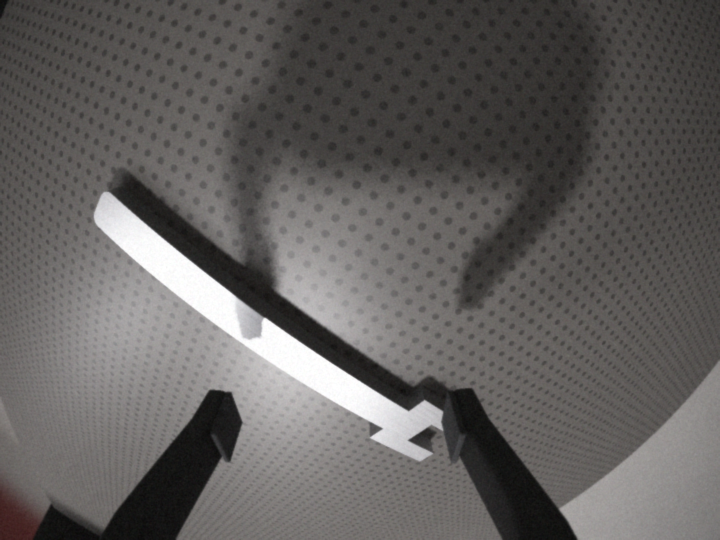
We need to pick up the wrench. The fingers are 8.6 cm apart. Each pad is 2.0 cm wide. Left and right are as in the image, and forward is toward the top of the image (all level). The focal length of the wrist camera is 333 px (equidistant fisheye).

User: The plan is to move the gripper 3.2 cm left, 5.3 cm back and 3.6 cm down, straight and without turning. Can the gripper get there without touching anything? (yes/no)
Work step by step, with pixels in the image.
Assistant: Path of the gripper's tip: (338, 411) to (290, 421)
Height above the table: 4.2 cm to 0.5 cm
After 6.0 cm, a finger hits the wrench at (373, 423).
Answer: no
